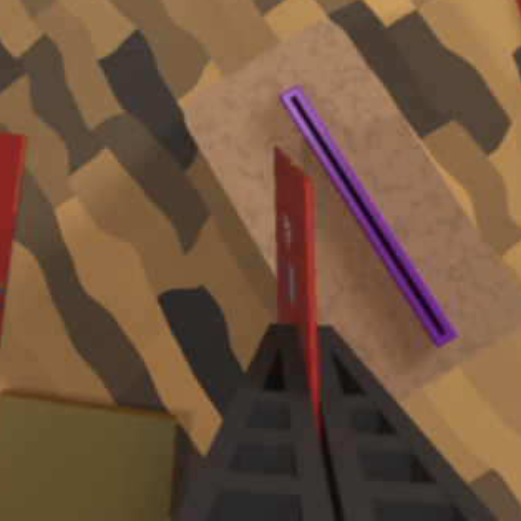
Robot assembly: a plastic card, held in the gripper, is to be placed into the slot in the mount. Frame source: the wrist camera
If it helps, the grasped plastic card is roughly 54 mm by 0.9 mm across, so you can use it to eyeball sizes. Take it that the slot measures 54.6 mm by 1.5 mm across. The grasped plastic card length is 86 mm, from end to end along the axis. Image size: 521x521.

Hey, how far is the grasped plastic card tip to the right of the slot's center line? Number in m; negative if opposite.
-0.0183
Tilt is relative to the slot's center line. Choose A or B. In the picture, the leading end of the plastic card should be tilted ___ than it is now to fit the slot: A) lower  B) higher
A
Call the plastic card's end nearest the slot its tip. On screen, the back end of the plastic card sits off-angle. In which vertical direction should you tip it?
Up
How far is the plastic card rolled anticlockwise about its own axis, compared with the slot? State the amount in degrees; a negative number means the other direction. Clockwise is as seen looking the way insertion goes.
-31
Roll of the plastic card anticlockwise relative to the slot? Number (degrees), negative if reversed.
-31
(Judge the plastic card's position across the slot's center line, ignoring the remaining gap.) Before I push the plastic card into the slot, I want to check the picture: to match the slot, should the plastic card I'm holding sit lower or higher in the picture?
higher
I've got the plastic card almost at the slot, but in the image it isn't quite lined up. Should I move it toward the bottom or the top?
top
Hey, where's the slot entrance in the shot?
[365, 211]
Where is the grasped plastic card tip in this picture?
[279, 282]
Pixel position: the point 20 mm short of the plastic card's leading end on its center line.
[284, 303]
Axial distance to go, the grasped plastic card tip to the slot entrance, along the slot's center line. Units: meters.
Hard to tell when looking along the axis: roughly 0.0000 to 0.0100 m. A look from the side would help.
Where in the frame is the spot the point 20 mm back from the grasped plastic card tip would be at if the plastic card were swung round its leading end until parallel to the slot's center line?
[284, 298]
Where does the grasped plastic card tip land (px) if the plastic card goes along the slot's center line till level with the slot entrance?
[278, 280]
